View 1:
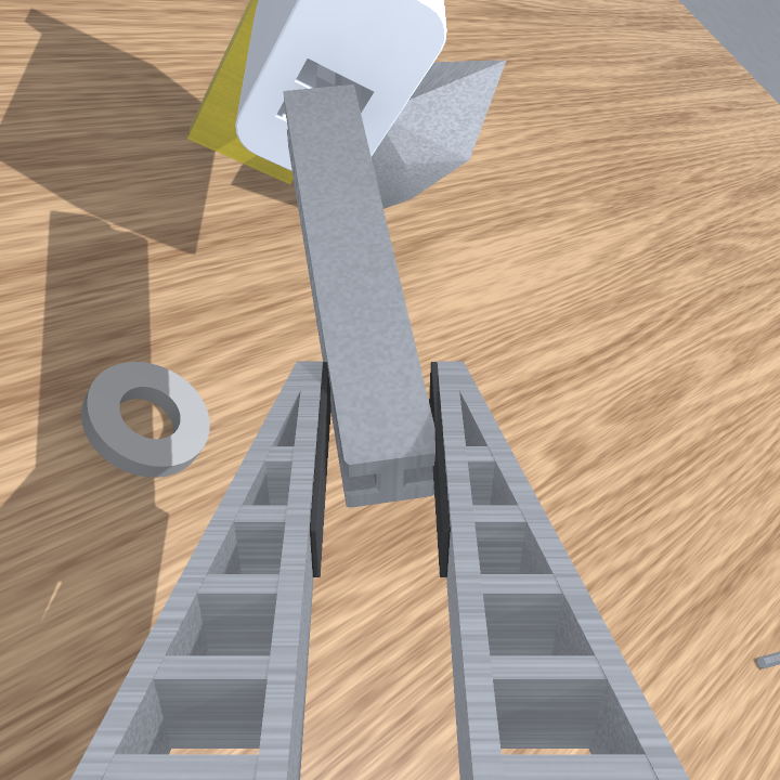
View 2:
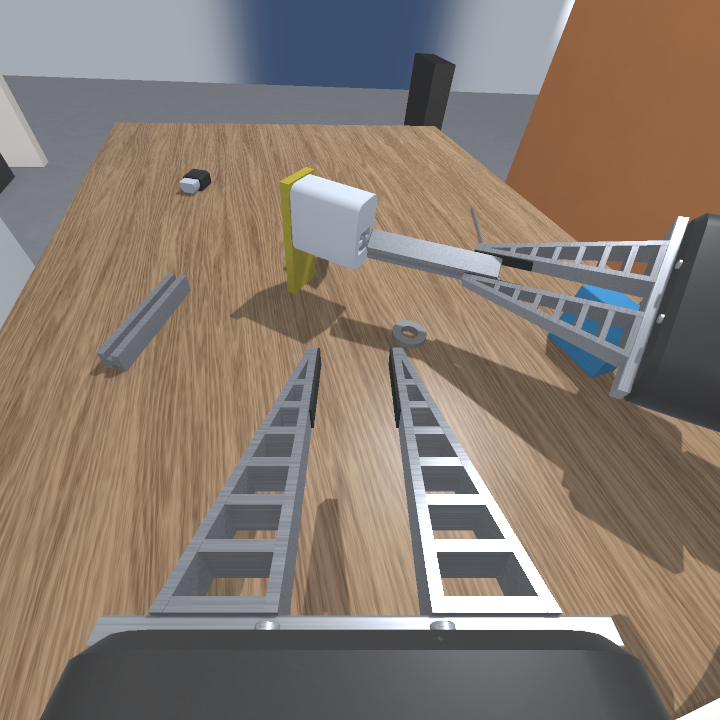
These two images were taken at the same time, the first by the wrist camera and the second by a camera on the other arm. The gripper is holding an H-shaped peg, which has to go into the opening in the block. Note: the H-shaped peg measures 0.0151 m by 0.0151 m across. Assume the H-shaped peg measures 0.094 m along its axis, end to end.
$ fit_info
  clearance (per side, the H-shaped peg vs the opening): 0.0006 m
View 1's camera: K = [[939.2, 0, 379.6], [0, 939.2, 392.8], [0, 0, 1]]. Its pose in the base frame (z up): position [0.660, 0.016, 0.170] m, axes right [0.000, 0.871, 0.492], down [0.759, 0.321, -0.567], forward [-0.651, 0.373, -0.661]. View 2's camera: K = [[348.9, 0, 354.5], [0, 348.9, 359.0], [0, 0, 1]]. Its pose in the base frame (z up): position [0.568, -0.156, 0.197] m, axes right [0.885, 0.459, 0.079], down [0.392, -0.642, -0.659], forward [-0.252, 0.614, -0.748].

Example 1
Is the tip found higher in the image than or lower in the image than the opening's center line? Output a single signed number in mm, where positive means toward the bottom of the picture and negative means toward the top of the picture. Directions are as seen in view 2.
0.5
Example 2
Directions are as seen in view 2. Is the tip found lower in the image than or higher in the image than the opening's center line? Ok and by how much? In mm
0.5 mm lower
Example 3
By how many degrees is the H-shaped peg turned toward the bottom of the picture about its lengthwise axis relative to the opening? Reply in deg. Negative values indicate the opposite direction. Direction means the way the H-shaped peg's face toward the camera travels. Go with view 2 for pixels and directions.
29
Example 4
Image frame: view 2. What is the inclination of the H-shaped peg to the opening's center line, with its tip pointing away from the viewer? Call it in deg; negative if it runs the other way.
-9
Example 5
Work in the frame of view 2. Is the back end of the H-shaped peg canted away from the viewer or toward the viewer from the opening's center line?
Away
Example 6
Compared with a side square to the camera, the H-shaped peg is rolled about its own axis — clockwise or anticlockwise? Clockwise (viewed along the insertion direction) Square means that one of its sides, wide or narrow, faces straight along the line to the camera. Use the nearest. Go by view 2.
Clockwise
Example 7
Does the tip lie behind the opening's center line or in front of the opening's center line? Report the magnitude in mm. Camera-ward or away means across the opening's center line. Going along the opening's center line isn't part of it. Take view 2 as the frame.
0.7 mm in front
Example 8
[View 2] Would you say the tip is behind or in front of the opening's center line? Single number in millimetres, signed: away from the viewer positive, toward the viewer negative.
-0.7
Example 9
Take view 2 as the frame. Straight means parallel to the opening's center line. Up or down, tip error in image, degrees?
Down 6°
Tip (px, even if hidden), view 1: (319, 115)
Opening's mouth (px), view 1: (324, 104)
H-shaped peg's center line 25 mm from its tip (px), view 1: (335, 192)
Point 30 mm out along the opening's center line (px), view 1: (318, 187)
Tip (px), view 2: (369, 243)
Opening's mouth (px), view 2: (364, 240)
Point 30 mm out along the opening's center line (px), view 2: (401, 253)
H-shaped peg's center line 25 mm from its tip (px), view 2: (402, 251)
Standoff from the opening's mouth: 4.8 mm
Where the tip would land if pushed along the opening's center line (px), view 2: (363, 241)
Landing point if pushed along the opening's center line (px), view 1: (320, 102)
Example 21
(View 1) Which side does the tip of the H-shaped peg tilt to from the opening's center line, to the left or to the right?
Left
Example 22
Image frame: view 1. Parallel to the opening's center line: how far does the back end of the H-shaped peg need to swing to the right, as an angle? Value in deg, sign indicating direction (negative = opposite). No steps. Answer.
-10
